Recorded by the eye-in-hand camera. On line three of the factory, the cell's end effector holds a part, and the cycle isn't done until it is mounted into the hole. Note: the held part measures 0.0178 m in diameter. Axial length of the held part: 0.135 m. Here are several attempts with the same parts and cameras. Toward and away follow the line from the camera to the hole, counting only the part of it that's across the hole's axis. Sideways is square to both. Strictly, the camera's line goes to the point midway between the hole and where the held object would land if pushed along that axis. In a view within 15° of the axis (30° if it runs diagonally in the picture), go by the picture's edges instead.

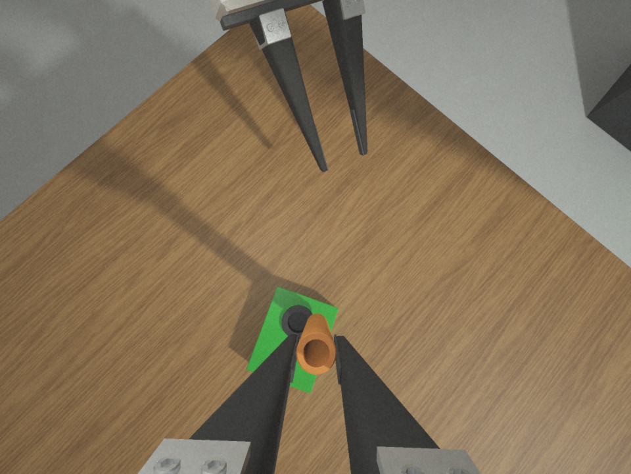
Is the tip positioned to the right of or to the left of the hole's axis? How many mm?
16.6 mm right
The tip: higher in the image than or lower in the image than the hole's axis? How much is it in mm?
0.6 mm lower
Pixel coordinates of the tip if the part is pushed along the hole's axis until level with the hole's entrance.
(316, 322)
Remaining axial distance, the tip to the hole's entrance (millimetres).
Hard to tell when looking along the axis: about 0 to 23 mm. A side view would settle it.

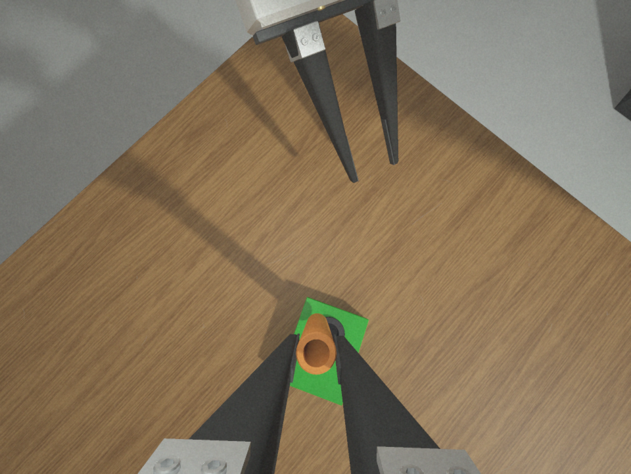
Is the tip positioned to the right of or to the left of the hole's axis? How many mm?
10.0 mm left
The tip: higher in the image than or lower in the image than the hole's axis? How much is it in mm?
9.7 mm higher
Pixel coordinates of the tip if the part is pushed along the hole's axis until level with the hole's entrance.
(317, 322)
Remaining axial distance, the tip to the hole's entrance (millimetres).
Hard to tell when looking along the axis: about 0 to 23 mm. A side view would settle it.

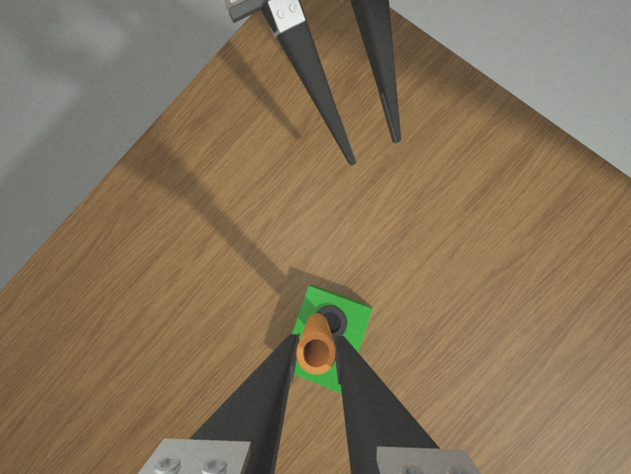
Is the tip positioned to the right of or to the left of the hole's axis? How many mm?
10.8 mm left
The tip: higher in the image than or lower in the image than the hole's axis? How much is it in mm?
0.4 mm lower
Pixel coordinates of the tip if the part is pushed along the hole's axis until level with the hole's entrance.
(317, 323)
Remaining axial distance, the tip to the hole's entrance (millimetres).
Hard to tell when looking along the axis: about 0 to 15 mm. A side view would settle it.

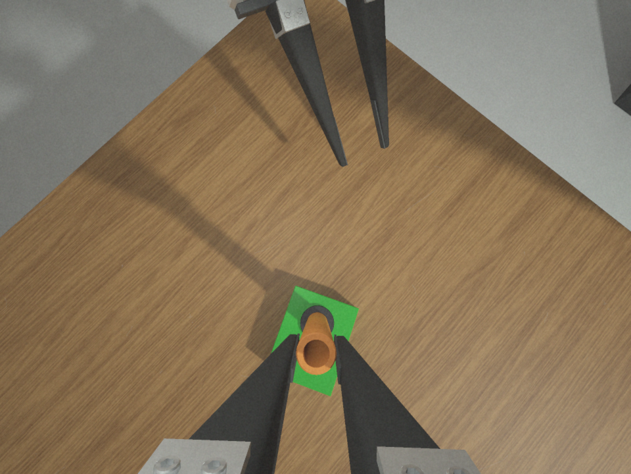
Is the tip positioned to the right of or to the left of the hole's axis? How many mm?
0.0 mm
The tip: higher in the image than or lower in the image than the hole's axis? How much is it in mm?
0.1 mm higher
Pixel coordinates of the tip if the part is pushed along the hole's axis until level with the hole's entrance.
(317, 322)
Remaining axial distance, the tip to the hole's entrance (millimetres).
Hard to tell when looking along the axis: about 0 to 13 mm. A side view would settle it.

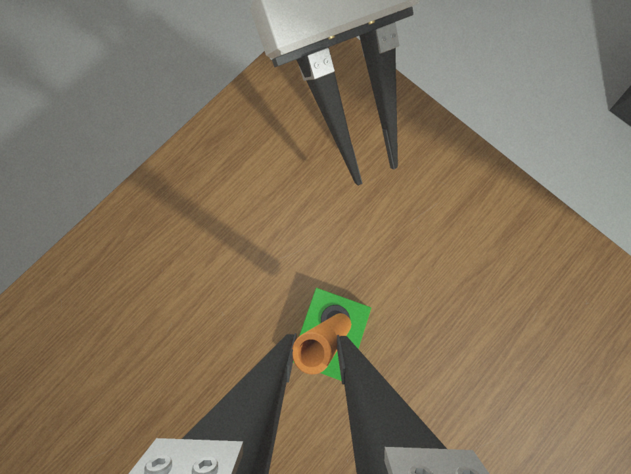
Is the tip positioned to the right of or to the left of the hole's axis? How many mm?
2.1 mm right
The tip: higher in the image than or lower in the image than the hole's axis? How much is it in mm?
0.4 mm higher
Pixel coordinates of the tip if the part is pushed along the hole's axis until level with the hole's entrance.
(337, 319)
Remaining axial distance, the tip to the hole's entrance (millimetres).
Hard to tell when looking along the axis: about 26 to 59 mm. A side view would settle it.

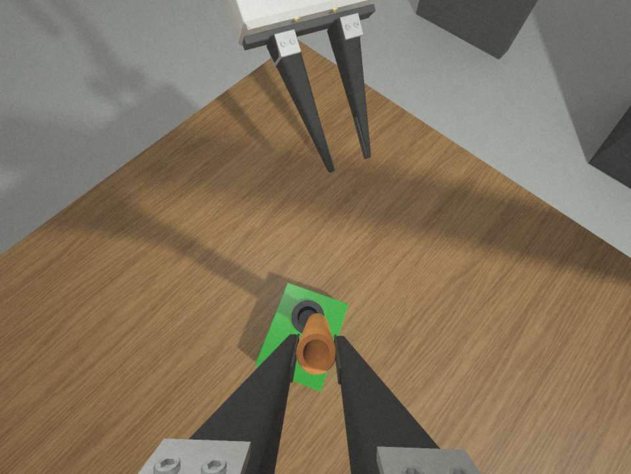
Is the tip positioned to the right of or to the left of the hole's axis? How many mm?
8.3 mm right
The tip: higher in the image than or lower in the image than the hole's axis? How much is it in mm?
7.1 mm lower
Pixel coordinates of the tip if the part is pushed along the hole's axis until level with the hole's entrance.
(317, 324)
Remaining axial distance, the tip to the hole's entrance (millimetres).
Hard to tell when looking along the axis: about 0 to 19 mm. A side view would settle it.

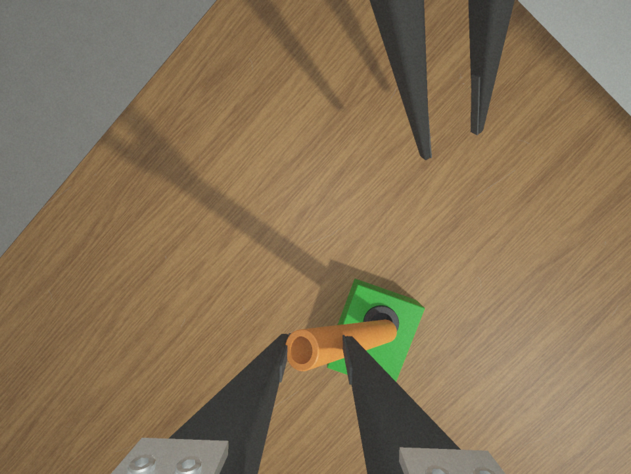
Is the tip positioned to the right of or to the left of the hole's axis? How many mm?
0.3 mm right
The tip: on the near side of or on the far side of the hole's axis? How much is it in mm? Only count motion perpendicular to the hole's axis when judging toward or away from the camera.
4.9 mm to the far side
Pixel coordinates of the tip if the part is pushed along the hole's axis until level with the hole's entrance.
(384, 328)
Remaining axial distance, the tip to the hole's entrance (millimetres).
5.1 mm

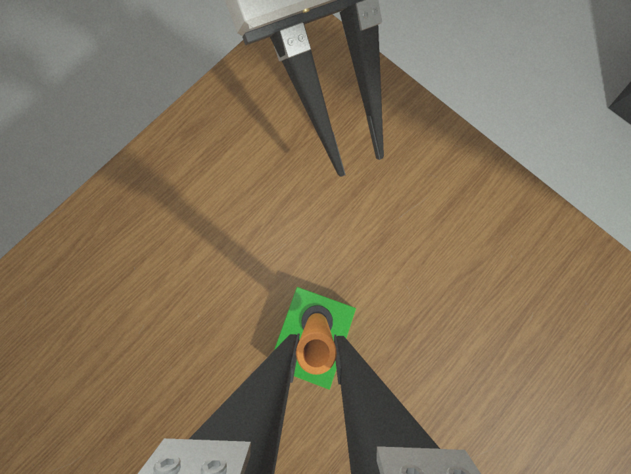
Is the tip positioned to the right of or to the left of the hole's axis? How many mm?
0.0 mm
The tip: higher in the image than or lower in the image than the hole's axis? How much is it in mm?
0.0 mm
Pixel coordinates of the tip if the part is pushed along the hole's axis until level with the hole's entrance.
(317, 321)
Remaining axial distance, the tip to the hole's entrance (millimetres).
Hard to tell when looking along the axis: about 3 to 35 mm. A side view would settle it.
